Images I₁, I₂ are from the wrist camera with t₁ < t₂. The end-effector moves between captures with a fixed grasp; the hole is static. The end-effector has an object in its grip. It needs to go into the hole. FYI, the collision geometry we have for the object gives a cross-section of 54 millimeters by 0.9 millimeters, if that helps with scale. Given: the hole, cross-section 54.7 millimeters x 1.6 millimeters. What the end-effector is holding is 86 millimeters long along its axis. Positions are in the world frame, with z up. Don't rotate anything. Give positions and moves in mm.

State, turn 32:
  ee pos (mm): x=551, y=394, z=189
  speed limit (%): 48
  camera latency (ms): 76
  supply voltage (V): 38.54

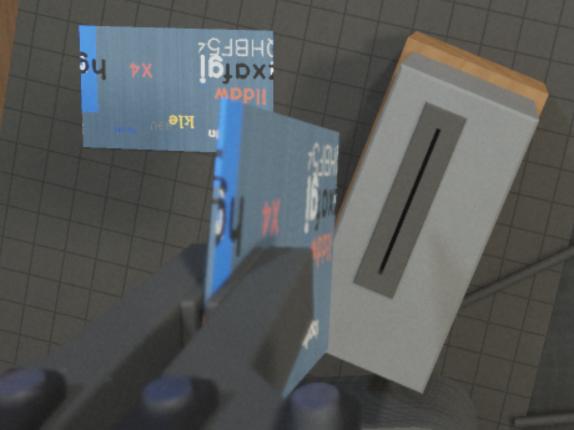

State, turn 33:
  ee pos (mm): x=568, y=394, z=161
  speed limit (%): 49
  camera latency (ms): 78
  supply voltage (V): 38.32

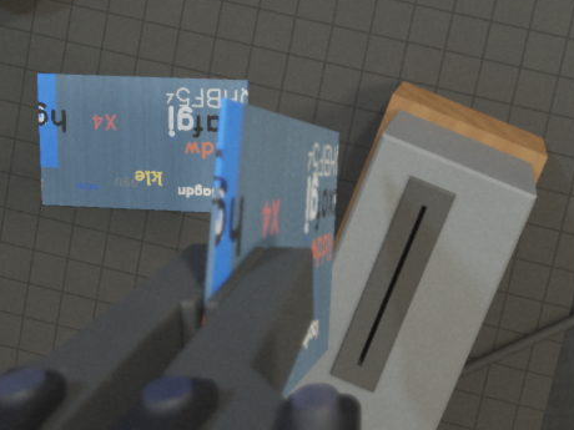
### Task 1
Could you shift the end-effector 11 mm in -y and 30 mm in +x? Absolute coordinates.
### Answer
x=598, y=383, z=161
